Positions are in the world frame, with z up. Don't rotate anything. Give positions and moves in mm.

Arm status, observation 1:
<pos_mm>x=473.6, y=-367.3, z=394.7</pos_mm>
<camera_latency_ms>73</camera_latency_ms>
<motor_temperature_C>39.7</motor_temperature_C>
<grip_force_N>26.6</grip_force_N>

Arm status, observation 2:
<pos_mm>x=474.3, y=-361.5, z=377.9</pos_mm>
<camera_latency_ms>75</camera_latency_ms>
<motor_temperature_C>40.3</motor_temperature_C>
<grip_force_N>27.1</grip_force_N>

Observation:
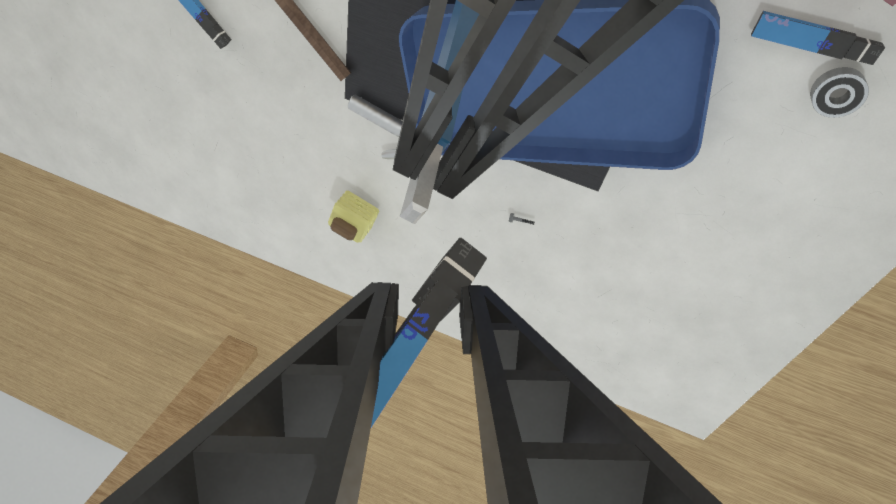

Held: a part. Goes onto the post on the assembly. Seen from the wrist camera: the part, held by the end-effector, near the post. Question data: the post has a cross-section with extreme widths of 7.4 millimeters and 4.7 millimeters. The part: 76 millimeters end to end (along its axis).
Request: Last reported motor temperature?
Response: 40.3 C
